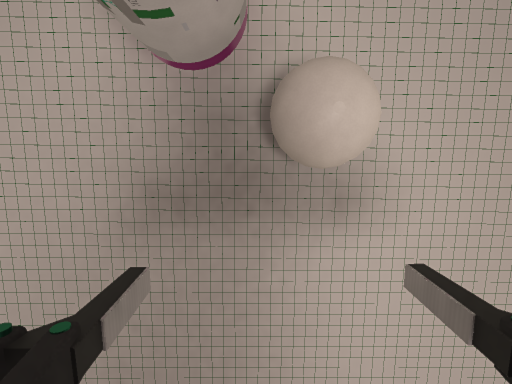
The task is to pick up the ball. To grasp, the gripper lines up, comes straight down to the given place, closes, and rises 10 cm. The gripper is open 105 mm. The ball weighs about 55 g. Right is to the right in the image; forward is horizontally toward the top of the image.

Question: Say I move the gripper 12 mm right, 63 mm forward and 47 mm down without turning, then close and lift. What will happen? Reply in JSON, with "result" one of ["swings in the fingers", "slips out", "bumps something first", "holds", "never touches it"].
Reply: {"result": "holds"}

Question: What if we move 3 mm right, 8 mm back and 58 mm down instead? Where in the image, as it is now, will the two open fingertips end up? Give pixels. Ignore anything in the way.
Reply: (189, 248) and (358, 246)

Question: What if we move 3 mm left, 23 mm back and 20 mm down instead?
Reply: (160, 304) and (372, 301)
